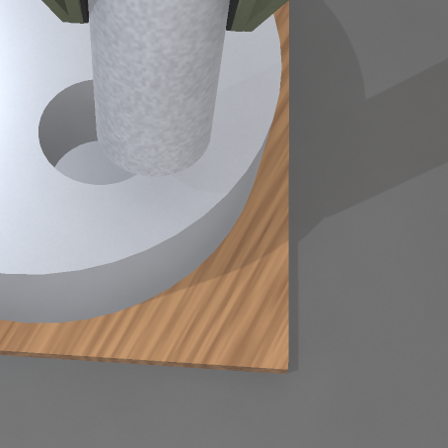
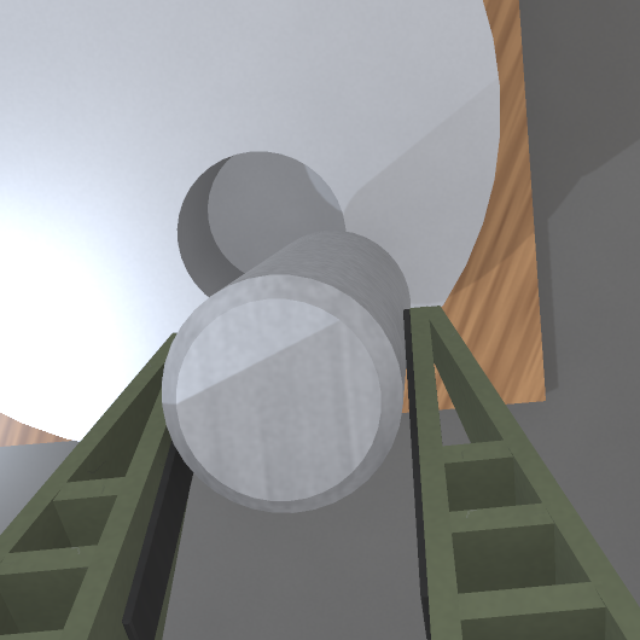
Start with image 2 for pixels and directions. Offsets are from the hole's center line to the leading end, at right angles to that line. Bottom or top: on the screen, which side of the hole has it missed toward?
bottom
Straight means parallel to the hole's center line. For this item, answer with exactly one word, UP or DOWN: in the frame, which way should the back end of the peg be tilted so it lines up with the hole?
DOWN
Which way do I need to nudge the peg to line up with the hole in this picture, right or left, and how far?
Left, 13.3 mm
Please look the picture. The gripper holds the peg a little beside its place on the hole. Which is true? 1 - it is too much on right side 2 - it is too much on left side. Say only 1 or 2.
1
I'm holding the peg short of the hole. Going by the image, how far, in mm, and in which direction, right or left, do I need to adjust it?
13.3 mm, left
